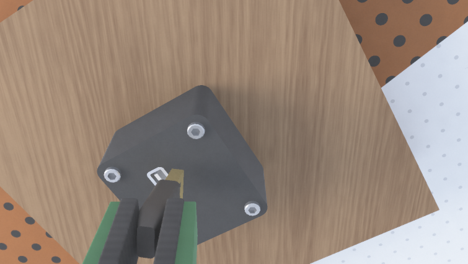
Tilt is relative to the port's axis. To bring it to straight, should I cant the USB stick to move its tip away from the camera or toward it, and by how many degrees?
Tip toward the camera, 9.2°
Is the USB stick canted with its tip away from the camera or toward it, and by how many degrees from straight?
Tip away from the camera, 9.2°
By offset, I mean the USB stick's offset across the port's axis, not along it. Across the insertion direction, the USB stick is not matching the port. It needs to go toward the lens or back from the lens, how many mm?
Back from the lens, 4.5 mm.
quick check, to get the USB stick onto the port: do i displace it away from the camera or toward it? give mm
away from the camera, 4.5 mm
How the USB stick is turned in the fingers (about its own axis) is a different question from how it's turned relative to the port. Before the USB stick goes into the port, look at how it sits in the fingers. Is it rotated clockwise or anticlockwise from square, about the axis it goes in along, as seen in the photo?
It's rotated clockwise from square.
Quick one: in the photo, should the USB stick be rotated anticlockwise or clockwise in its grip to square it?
It should be rotated anticlockwise in its grip.
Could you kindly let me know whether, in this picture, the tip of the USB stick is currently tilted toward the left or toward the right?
The tip is tilted toward the right.
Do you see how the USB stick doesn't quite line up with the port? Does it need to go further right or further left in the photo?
It needs to go further left.
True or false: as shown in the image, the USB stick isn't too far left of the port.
True
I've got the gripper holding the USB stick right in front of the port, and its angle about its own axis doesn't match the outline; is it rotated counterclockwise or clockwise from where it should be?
It's rotated 33.9° clockwise from where it should be.
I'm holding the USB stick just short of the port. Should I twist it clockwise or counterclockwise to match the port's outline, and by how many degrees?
Counterclockwise, 33.9 degrees.
